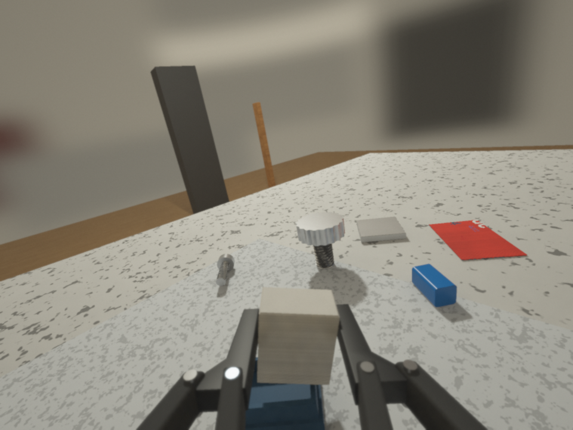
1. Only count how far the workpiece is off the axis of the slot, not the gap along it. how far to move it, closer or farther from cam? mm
farther, 3.3 mm

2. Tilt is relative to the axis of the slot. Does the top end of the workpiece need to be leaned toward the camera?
No

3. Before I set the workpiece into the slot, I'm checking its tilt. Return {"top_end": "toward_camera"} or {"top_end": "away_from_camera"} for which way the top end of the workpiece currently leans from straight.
{"top_end": "toward_camera"}

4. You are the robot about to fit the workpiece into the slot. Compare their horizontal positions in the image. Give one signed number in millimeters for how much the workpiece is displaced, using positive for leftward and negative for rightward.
-12.6 mm

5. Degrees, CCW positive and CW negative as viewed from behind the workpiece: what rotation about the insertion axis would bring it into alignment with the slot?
-2°

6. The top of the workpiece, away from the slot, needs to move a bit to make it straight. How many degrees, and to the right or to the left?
13° to the left

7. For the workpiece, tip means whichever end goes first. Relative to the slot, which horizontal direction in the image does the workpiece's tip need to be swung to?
Right
